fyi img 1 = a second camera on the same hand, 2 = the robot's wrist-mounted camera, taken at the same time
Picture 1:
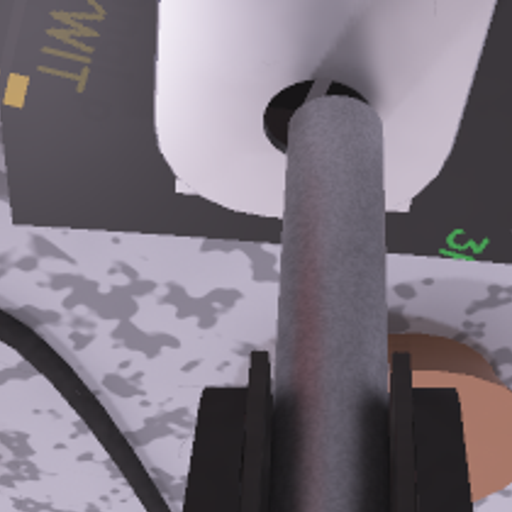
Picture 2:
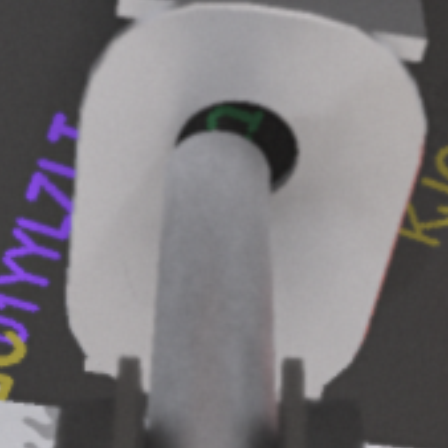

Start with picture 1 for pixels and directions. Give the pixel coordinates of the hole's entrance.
(318, 122)
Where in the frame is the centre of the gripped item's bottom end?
(335, 122)
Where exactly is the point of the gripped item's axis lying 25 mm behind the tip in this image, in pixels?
(333, 258)
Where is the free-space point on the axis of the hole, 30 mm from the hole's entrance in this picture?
(318, 282)
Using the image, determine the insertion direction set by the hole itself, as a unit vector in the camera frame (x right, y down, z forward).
[-0.03, -0.81, 0.59]
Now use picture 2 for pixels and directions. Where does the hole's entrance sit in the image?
(236, 153)
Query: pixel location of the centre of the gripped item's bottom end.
(217, 168)
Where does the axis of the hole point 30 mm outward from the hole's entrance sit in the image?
(230, 315)
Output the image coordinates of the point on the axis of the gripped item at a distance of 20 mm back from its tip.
(215, 268)
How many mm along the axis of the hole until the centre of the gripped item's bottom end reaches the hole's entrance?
1 mm
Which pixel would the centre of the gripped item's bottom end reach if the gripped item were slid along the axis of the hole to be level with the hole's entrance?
(217, 161)
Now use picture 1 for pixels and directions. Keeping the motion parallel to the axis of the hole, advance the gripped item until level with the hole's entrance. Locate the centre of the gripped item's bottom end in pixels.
(335, 115)
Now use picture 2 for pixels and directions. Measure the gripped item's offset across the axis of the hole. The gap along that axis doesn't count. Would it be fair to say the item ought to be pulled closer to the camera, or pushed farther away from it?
pulled
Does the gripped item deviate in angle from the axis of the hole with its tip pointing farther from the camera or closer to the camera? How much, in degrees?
2° farther
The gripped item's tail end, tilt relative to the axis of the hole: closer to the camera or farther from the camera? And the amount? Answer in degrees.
2° closer
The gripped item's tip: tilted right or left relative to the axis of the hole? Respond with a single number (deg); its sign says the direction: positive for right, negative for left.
-1
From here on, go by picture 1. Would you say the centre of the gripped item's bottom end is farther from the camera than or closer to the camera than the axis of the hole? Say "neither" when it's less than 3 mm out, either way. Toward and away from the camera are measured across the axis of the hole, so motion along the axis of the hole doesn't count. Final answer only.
neither
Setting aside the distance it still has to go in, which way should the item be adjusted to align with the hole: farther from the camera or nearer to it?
Farther
